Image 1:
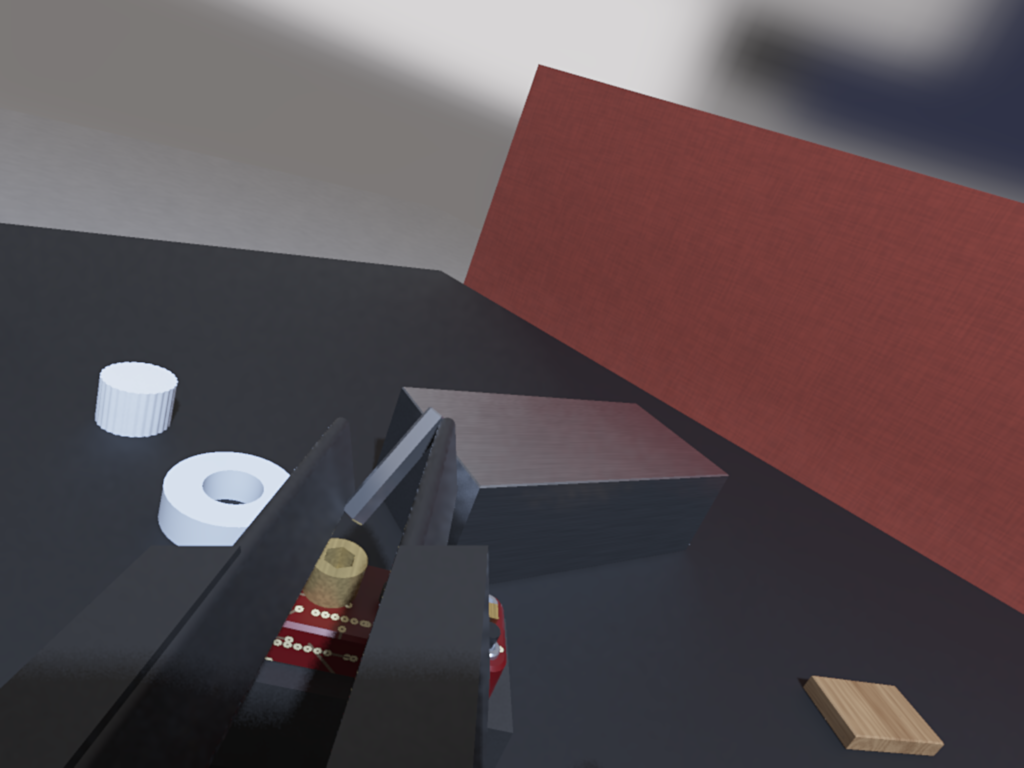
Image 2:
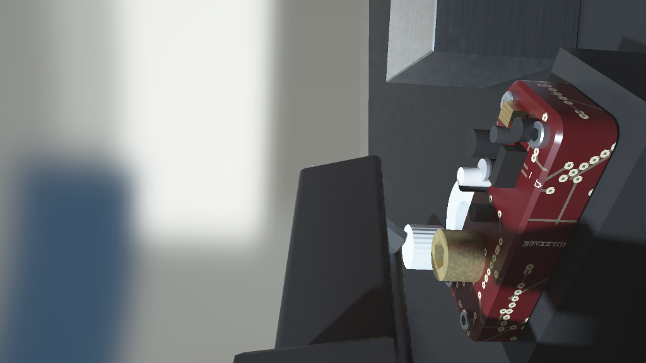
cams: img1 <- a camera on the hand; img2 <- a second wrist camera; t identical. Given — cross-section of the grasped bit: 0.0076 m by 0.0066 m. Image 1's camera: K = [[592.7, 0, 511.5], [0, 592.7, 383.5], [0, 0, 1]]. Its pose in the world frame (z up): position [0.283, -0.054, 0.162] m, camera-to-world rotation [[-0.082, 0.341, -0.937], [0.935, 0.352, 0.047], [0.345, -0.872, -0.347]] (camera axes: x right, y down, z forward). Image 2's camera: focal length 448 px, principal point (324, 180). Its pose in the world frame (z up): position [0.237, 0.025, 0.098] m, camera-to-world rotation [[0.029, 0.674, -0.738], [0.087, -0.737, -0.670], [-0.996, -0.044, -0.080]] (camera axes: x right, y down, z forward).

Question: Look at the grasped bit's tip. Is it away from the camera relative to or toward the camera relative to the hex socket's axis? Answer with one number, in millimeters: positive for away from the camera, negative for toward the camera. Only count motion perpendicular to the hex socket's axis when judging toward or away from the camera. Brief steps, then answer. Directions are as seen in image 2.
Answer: Image 2: tip at (401, 244), hex socket at (439, 254)
Image 1: tip at (351, 516), hex socket at (339, 557)
Let g be the gap along the axis, d the offset away from image 2's camera, and s the offset downward in image 2
s ≈ -2.5 mm
In image 2 it looks 10.6 mm out along the axis: 0.94 g + 0.33 d = 10.6
In image 1 it looks -0.3 mm across the axis (right is positive): -0.67 d - 0.74 s = -0.3
Solving: g = 10.2 mm, d = 3.2 mm
=> 3.2

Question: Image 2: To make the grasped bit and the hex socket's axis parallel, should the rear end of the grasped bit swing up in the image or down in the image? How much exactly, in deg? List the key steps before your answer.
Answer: Tip at (401, 244)
10 mm back along its center line: (372, 224)
If it were straight, that would be at (366, 243)
The difference has a component of 19.5 px up in the image
At about 3.49 px/mm, that's 19.5 / 3.49 = 5.6 mm
Its rear end leans asin(5.6 / 10) = 34° that way, so its tip points down in the image
=> Down, 34°

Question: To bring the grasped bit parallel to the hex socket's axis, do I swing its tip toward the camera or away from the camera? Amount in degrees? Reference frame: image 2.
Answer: Away, 1°

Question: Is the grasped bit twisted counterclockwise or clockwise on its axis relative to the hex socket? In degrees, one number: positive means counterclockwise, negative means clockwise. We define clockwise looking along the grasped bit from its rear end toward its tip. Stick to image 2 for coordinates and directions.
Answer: 0
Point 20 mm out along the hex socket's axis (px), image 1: (359, 494)
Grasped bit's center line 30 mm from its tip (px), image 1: (428, 427)
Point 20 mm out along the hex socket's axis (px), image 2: (369, 252)
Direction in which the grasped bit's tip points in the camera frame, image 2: [0.81, 0.59, -0.03]
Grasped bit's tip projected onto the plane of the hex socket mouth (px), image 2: (435, 245)
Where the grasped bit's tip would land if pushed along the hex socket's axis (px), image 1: (341, 546)
